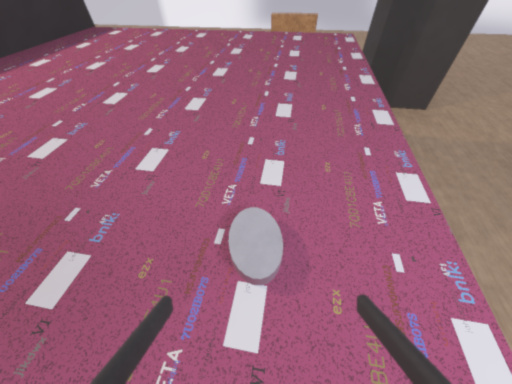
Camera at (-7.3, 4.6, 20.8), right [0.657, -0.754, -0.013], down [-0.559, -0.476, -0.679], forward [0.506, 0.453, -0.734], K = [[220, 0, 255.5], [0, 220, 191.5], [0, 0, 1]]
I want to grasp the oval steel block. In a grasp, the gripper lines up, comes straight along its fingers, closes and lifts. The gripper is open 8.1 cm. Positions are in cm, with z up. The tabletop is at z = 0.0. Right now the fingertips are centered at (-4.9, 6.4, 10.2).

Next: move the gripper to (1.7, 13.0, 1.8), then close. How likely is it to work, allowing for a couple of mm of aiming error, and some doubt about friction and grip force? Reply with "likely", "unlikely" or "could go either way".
unlikely

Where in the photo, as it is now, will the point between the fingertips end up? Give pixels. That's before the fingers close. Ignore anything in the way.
(254, 229)

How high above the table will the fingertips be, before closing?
1.8 cm

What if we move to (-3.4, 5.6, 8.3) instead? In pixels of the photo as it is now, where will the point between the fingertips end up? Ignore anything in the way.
(294, 300)
